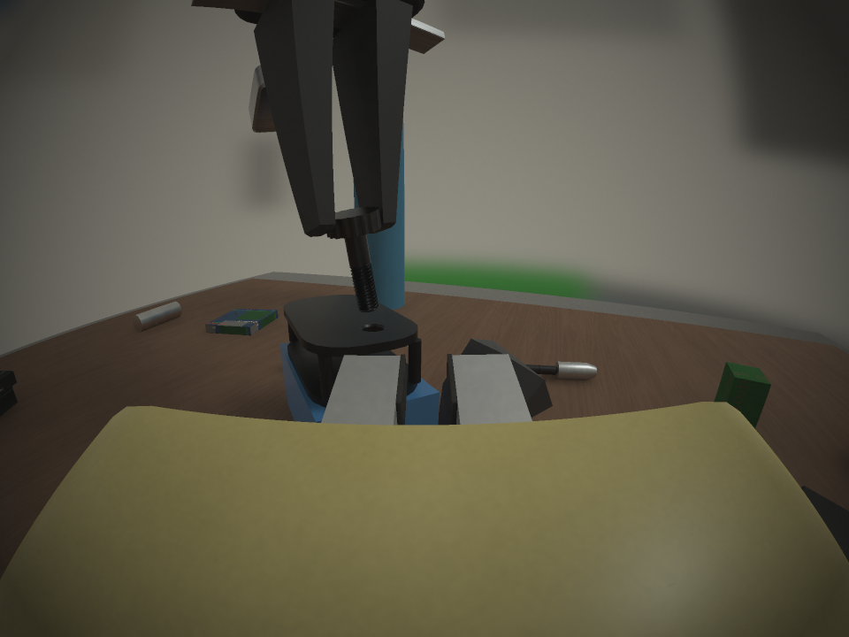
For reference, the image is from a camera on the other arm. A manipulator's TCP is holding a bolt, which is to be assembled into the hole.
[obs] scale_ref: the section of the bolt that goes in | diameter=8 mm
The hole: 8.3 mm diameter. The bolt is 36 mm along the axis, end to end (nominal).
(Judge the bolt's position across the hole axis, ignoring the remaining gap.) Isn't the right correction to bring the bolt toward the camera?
No

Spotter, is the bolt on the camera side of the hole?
Yes

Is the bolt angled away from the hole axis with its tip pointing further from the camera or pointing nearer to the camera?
further

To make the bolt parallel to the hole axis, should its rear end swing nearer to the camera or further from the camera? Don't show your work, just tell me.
further

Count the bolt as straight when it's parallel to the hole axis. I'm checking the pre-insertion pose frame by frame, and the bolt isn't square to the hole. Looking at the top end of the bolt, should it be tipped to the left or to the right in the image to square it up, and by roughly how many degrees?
To the right, about 8.8°
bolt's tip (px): (368, 308)
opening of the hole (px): (372, 327)
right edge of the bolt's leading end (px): (378, 306)
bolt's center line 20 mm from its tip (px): (359, 257)
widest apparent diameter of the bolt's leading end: 20 px
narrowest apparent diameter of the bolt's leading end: 8 px
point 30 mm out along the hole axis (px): (371, 249)
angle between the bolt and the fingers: 21.1°
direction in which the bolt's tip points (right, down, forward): [0.11, 0.88, 0.46]
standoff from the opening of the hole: 8.6 mm
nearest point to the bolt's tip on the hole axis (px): (372, 306)
